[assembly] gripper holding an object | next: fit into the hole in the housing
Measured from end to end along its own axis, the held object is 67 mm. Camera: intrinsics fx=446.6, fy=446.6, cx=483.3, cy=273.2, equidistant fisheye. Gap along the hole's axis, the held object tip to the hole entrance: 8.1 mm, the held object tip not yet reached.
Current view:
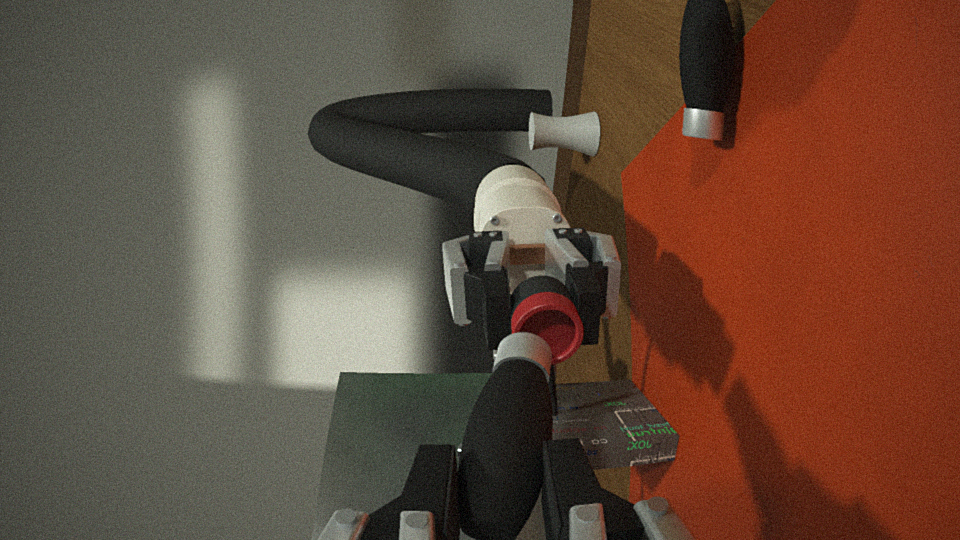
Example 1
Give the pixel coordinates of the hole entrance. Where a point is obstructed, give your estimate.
(548, 336)
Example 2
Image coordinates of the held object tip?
(525, 351)
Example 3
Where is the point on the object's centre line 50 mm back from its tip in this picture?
(500, 475)
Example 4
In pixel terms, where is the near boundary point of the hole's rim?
(543, 311)
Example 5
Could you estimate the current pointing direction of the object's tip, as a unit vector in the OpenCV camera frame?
[0.20, -0.55, 0.81]
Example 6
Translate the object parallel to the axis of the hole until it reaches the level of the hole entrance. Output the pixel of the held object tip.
(523, 339)
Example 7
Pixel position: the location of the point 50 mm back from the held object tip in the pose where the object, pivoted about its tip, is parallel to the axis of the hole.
(540, 454)
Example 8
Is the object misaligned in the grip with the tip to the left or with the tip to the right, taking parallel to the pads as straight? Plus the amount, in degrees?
Right, 12 degrees
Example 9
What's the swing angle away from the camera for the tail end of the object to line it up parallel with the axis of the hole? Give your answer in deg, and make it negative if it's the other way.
-9
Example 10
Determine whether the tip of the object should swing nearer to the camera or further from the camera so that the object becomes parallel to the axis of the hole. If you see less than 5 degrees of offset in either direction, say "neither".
Further
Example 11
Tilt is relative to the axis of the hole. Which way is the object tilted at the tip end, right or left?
Right
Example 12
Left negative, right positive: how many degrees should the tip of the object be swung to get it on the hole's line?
-13°
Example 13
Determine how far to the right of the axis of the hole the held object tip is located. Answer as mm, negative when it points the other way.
-9.2
